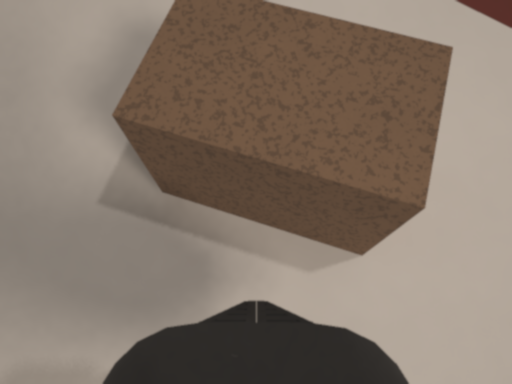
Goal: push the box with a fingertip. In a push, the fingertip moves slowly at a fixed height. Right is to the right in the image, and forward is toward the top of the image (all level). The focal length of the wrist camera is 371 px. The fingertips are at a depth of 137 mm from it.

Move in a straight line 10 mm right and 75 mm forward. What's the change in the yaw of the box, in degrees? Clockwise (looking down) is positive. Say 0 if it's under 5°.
0
